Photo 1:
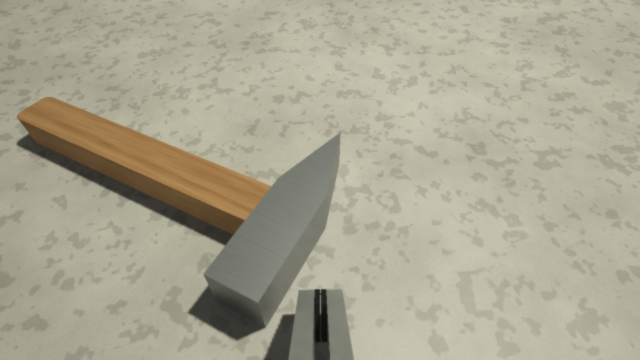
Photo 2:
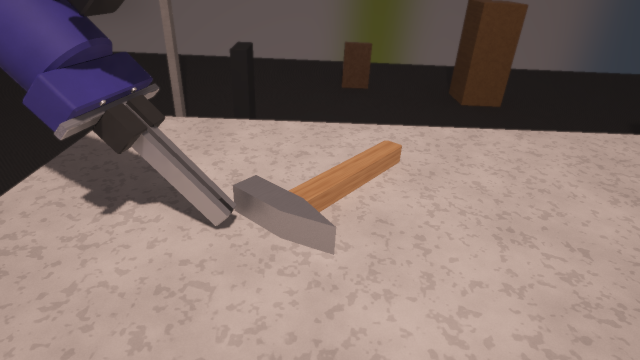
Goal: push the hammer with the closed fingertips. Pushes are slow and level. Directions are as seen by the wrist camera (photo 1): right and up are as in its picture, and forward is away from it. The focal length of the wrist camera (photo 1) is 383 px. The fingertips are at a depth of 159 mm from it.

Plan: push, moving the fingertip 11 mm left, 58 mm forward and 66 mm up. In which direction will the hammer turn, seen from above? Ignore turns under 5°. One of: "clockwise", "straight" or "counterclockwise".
counterclockwise

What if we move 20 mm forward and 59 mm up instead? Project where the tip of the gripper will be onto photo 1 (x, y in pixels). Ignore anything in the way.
(320, 166)

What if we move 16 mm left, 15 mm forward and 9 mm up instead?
(285, 275)

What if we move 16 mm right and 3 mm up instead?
(359, 300)

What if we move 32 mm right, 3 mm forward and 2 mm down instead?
(396, 310)
